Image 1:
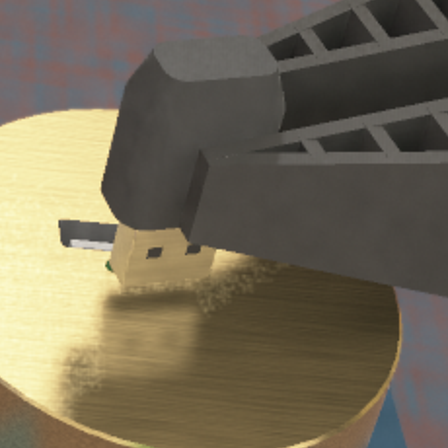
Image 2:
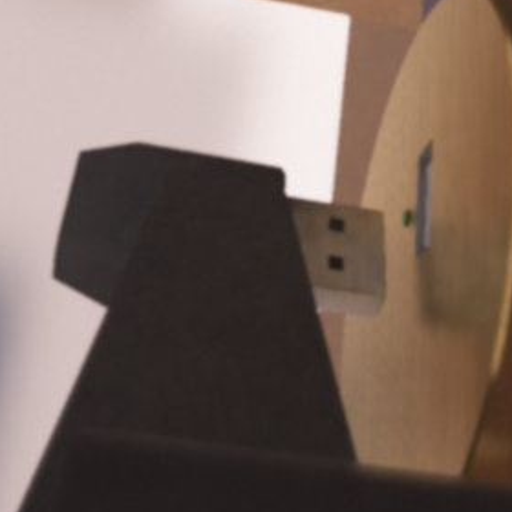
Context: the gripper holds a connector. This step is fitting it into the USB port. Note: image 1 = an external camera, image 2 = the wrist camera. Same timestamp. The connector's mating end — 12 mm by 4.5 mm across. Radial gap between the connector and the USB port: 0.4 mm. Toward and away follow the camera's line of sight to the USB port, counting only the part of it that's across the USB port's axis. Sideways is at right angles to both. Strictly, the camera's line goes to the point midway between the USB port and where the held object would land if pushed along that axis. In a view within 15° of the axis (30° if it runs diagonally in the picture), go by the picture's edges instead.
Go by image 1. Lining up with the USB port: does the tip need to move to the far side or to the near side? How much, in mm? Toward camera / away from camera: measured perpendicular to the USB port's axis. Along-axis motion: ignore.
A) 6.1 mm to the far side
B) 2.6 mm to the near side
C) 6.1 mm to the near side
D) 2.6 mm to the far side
A

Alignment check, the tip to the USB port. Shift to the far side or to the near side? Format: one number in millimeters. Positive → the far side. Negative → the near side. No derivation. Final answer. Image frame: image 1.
6.1

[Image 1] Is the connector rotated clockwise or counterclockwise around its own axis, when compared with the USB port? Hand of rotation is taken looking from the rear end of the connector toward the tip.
counterclockwise

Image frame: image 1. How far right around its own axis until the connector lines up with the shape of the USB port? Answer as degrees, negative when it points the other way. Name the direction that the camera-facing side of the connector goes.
-15
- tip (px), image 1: (158,270)
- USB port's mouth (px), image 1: (108,237)
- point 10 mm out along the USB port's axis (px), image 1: (122,180)
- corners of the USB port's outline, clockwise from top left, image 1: (57,218), (154,228), (159,256), (61,246)
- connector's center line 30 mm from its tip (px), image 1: (206,90)
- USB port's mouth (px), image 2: (423,198)
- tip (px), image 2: (380,263)
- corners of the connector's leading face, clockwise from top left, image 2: (384,209), (387,297), (376,319), (374,233)
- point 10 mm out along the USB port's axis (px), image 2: (334,183)
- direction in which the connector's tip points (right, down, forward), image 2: [0.97, 0.18, 0.14]
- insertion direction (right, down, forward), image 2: [0.97, 0.18, 0.14]
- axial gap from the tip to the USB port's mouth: 2.4 mm
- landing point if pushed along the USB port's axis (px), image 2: (401,266)
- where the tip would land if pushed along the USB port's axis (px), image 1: (154,284)
